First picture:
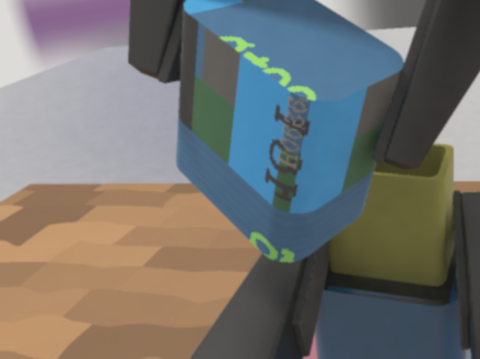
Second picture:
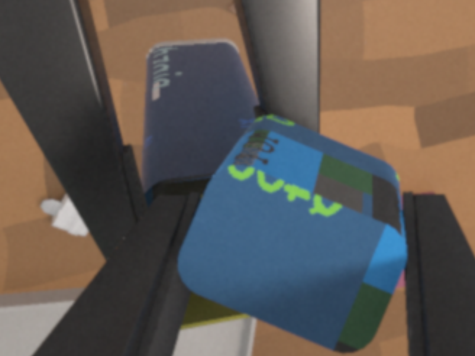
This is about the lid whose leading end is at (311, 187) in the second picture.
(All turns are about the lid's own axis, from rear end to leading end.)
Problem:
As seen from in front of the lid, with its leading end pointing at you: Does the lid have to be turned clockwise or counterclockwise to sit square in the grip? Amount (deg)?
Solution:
clockwise, 23°
